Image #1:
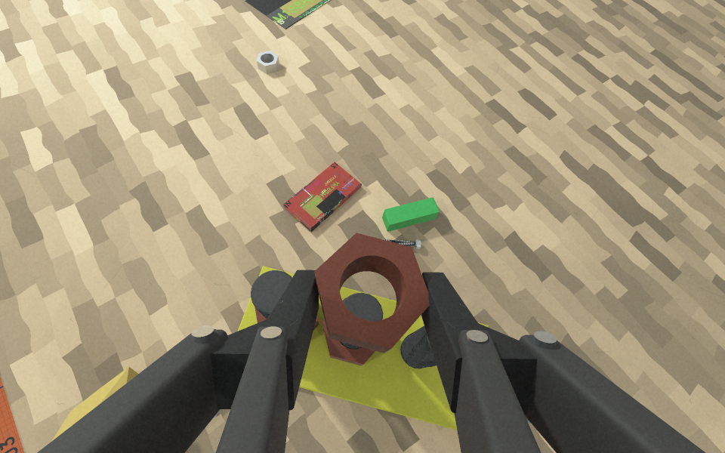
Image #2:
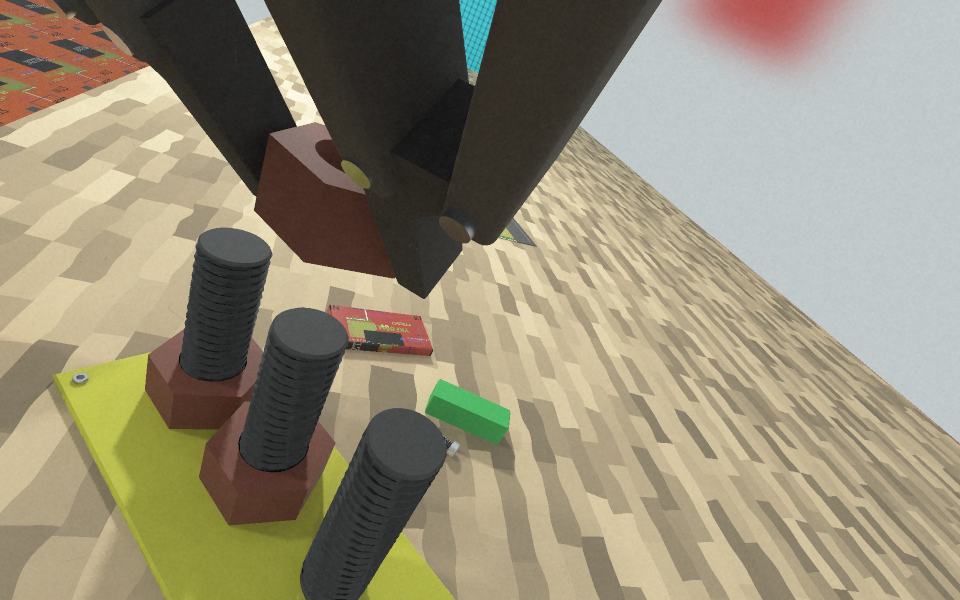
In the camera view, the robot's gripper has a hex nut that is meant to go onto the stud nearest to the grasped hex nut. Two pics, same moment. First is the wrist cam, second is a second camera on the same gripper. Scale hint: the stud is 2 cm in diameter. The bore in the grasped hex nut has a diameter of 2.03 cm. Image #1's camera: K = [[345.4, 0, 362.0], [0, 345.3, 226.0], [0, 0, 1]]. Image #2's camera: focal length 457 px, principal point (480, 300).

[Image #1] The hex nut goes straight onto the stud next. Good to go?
Yes. It's lined up and straight, so guide it straight on.
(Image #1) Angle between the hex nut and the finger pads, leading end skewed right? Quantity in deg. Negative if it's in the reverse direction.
-4
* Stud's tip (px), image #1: (360, 314)
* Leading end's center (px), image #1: (367, 299)
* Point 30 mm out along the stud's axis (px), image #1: (367, 299)
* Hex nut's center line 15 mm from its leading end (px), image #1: (372, 288)
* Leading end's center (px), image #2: (343, 231)
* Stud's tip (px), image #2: (311, 330)
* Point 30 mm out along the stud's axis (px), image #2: (343, 232)
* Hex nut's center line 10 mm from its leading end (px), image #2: (355, 192)
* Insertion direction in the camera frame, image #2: [-0.42, 0.77, 0.48]
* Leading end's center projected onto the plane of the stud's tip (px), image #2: (311, 330)
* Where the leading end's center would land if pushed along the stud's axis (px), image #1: (360, 314)
